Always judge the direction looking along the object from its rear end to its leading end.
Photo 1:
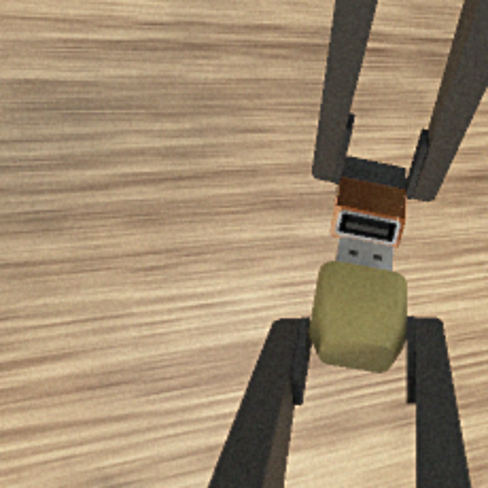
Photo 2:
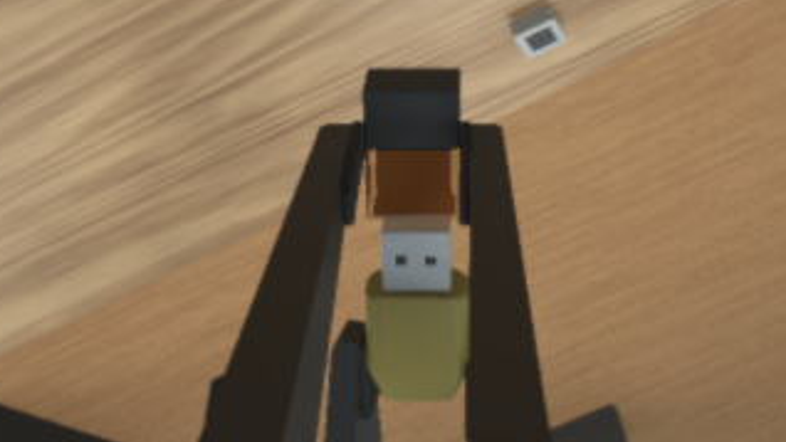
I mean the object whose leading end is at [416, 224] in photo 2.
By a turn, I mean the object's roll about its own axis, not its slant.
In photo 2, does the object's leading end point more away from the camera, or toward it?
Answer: toward

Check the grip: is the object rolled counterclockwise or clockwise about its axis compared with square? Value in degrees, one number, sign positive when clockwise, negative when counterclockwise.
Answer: 13.3
